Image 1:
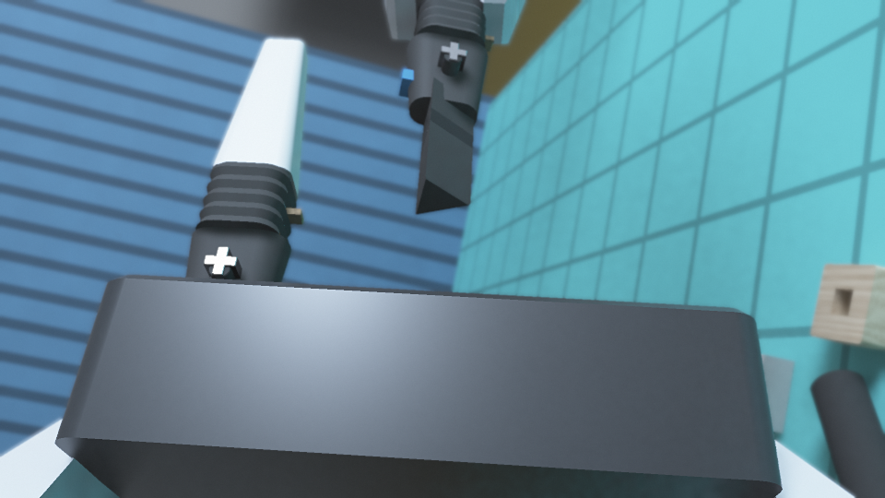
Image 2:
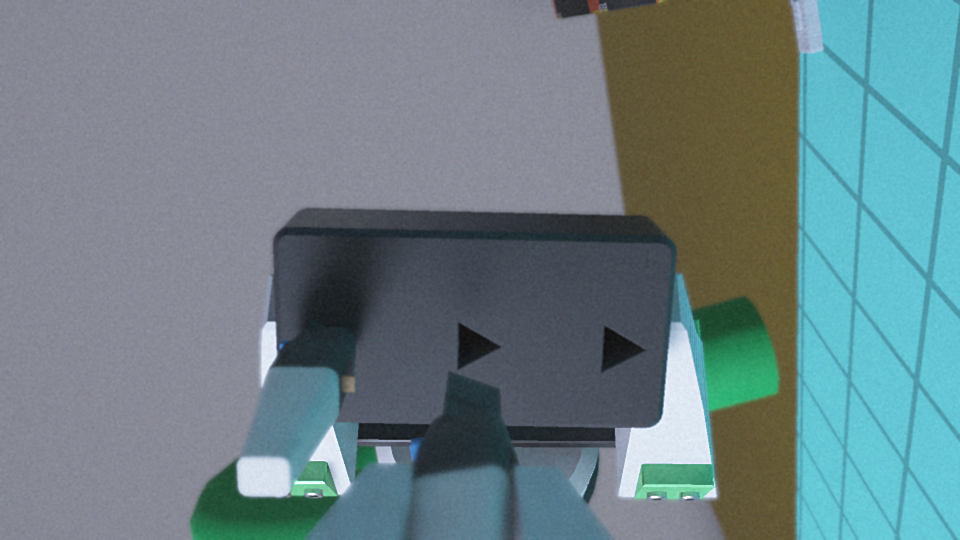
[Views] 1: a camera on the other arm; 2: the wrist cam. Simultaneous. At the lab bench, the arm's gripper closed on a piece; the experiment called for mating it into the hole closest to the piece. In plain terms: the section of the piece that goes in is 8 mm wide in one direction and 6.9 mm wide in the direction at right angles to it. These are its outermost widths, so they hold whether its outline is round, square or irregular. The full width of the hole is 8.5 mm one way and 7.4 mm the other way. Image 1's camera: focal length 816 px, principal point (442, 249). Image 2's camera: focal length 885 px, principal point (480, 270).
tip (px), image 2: (468, 393)
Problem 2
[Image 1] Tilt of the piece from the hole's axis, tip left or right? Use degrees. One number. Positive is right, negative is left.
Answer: 1
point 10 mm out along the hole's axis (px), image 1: (434, 275)
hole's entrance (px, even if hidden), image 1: (428, 348)
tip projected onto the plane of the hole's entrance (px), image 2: (469, 343)
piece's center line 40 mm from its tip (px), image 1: (450, 12)
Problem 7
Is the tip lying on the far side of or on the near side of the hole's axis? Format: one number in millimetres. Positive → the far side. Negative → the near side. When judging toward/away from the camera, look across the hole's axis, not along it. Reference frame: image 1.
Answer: 0.6
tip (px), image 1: (436, 200)
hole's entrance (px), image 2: (472, 346)
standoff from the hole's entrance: 21.9 mm
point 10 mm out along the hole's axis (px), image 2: (472, 367)
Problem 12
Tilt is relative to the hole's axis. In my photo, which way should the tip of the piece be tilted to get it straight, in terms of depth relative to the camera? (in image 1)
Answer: Away from the camera
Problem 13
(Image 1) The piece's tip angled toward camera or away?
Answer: toward
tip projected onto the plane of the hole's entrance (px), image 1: (424, 350)
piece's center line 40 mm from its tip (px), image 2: (462, 515)
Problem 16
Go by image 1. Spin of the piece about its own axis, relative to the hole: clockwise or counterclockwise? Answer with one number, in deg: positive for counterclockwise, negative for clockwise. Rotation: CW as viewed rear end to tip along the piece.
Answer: 11
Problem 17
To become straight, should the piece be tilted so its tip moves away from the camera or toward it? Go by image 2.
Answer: It should be tilted so its tip moves toward the camera.
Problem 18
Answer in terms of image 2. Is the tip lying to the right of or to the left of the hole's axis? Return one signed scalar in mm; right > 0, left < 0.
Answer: -0.5
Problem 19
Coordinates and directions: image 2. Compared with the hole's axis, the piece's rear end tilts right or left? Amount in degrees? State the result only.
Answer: left, 1 degree
